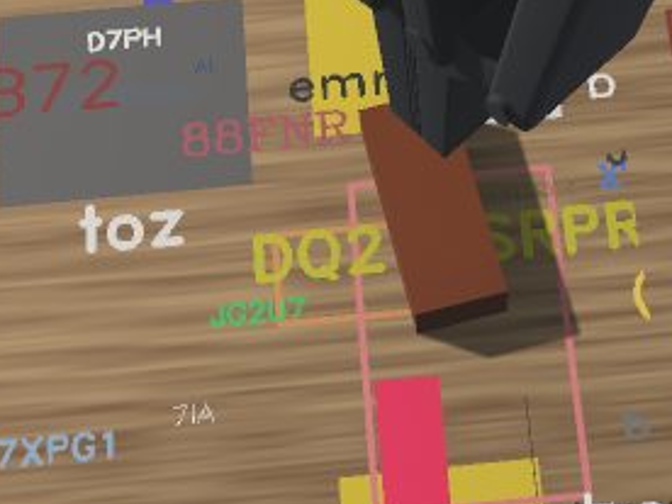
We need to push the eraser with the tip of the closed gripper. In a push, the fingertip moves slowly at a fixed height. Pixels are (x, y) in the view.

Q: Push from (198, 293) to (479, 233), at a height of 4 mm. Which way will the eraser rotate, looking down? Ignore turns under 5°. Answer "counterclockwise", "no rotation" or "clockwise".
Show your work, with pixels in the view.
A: In the view, it goes mostly right.
The center of mass is at (432, 209).
The push's line passes below the center of mass.
Pushing right, below the center of mass, turns it counterclockwise.
Answer: counterclockwise
